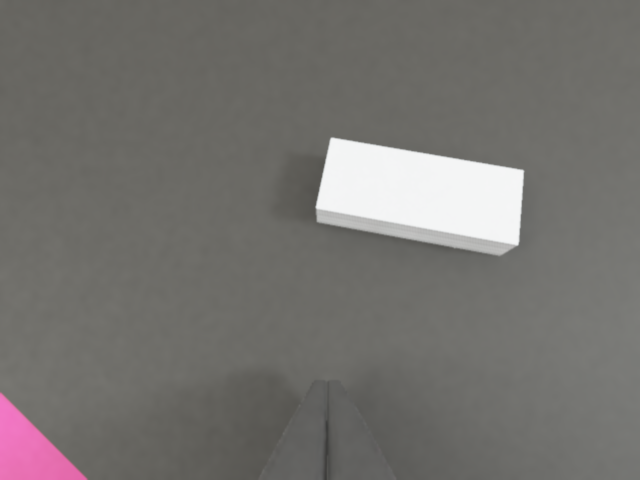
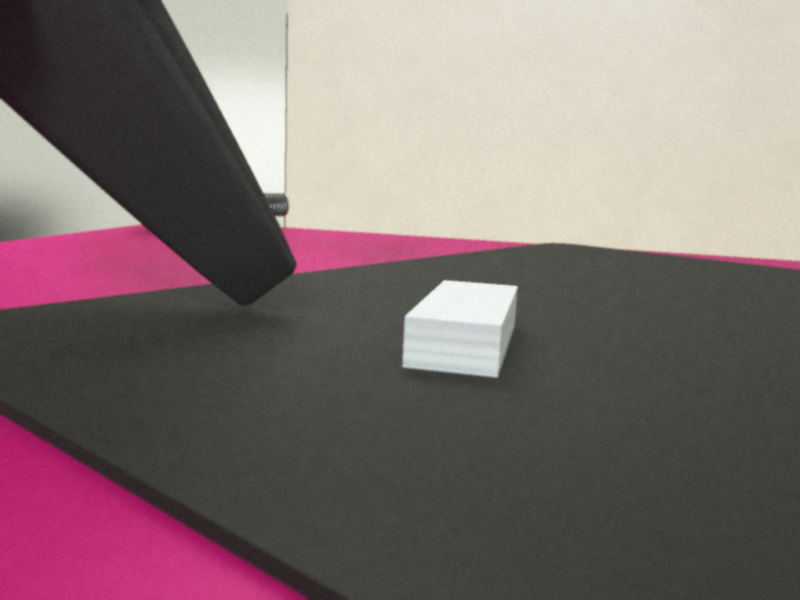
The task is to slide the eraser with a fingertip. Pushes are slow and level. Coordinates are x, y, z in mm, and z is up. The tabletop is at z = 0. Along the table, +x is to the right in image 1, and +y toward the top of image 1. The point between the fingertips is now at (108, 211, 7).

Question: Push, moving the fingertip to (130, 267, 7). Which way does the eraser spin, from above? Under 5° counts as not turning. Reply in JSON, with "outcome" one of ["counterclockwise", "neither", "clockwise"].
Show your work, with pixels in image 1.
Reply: The push goes from (327, 408) to (409, 182).
In image 1, it goes mostly up.
The center of mass is at (416, 197).
The push's line passes left of the center of mass.
Pushing up, left of the center of mass, turns it clockwise.
Answer: {"outcome": "clockwise"}
